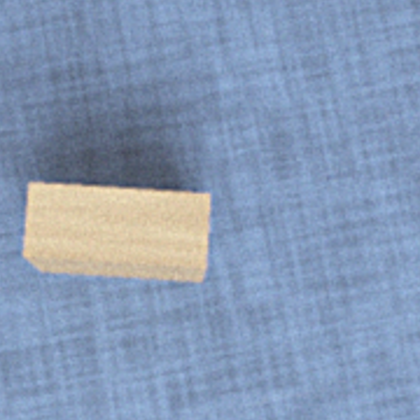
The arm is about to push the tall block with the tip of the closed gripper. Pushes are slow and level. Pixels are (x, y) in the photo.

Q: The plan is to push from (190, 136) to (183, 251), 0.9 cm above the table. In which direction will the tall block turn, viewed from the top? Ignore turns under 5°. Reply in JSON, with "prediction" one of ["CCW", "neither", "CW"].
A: {"prediction": "CW"}
